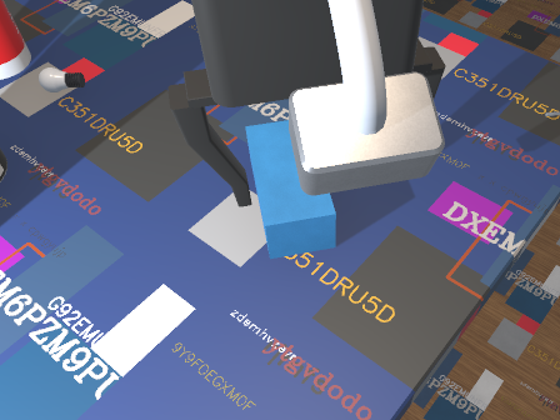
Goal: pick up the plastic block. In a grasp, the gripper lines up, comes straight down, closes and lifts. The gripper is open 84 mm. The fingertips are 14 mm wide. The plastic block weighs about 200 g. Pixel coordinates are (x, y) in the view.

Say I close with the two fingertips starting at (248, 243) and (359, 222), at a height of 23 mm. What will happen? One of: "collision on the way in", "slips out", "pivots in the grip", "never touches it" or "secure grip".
secure grip
